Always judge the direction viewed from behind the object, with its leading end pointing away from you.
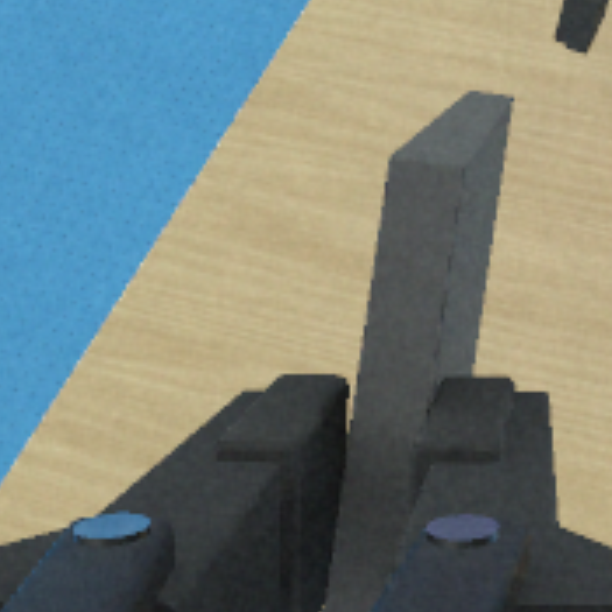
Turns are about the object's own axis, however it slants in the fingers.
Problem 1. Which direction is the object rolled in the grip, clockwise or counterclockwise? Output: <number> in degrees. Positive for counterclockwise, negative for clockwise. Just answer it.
-7.8

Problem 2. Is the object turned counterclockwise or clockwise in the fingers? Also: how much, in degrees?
clockwise, 7.8°
